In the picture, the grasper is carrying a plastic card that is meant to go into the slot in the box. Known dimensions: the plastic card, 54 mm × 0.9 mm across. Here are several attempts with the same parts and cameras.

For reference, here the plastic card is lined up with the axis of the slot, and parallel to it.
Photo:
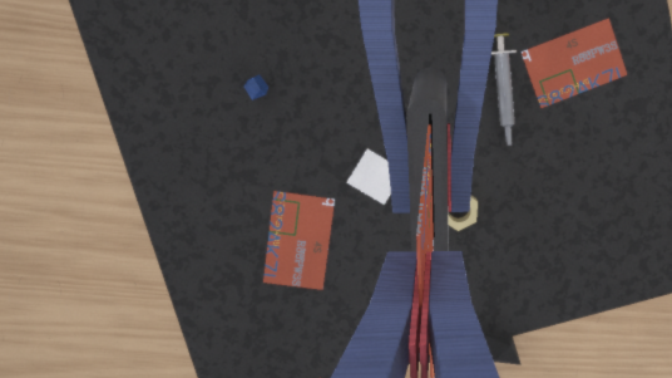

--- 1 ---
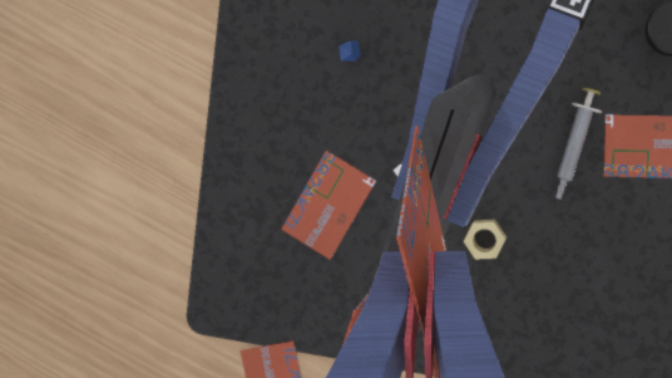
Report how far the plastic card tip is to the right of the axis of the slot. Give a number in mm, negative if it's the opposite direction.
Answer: 1.9
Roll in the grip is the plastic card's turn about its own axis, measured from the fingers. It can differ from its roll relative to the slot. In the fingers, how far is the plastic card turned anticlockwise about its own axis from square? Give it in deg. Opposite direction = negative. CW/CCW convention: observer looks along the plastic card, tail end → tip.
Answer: 11
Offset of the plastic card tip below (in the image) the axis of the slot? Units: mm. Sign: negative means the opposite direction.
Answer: 5.5
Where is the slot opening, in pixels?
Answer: [431, 173]
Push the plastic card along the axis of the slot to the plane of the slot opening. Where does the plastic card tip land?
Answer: [436, 186]
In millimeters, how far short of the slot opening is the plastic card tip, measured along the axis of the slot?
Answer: 6.6 mm

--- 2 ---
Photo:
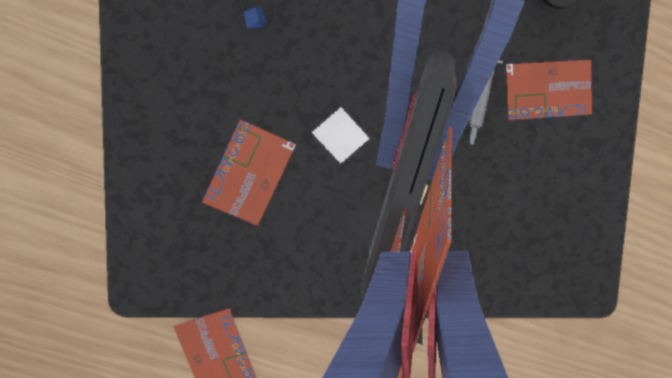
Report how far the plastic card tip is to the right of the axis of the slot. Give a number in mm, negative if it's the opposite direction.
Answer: 3.6
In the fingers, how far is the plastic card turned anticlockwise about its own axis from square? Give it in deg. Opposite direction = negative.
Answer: -17
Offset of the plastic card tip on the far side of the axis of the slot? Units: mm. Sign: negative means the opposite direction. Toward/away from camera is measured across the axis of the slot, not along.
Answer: 0.7
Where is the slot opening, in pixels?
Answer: [426, 142]
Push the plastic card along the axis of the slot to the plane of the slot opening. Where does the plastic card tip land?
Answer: [433, 145]
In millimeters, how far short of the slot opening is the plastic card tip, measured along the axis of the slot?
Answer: 52.4 mm

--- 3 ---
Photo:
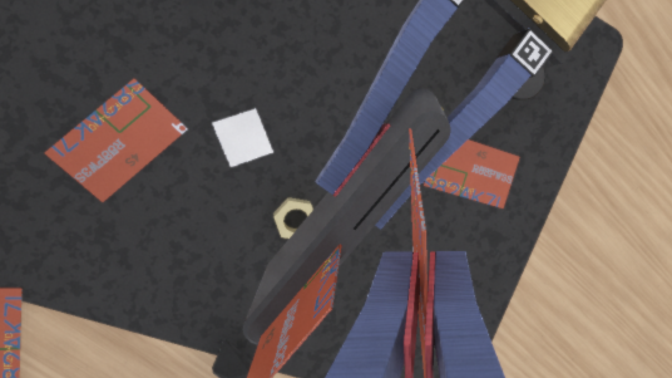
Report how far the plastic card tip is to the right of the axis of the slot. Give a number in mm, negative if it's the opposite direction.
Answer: 5.7
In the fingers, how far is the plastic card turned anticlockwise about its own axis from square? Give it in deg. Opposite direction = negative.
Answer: 0
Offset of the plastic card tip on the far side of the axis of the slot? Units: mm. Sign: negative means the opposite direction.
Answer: 2.2
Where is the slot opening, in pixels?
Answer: [395, 180]
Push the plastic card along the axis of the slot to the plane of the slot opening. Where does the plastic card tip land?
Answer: [410, 183]
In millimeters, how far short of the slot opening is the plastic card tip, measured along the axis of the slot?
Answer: 14.9 mm

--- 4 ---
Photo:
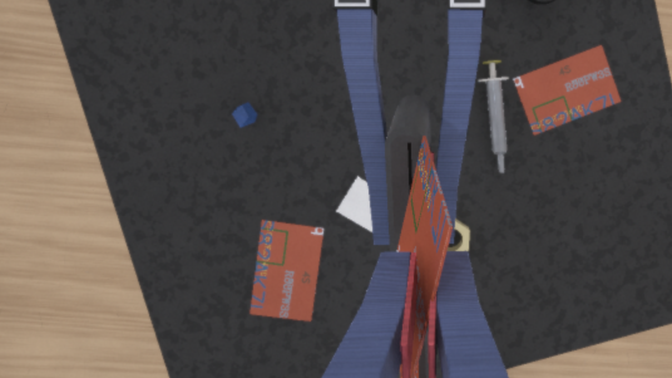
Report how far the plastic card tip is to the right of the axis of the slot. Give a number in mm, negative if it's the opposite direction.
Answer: -1.3
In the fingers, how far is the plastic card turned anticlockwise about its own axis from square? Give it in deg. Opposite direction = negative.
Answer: -14
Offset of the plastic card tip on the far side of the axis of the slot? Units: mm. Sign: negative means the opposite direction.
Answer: -3.6
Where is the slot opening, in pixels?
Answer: [411, 209]
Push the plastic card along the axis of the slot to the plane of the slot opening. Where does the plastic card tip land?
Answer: [409, 200]
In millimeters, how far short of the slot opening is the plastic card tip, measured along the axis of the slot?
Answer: 1.5 mm

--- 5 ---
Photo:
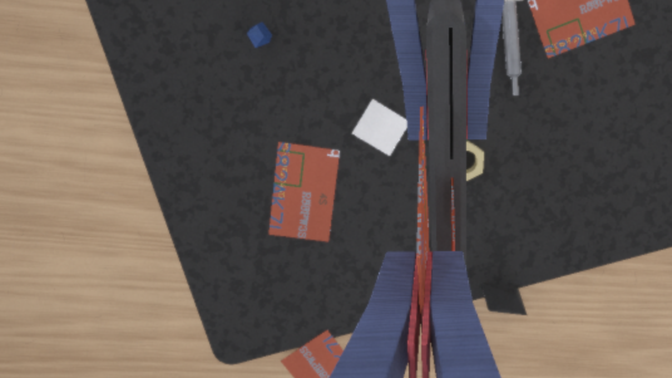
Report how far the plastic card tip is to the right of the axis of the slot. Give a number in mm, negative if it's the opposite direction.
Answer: -9.6
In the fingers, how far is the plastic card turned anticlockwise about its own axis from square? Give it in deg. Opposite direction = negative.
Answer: 1
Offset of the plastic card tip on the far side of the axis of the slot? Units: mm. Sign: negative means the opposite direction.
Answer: 22.6
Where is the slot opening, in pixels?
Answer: [451, 96]
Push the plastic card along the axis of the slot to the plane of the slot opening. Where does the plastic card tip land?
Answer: [426, 148]
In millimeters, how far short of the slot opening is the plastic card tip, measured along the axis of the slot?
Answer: 23.5 mm
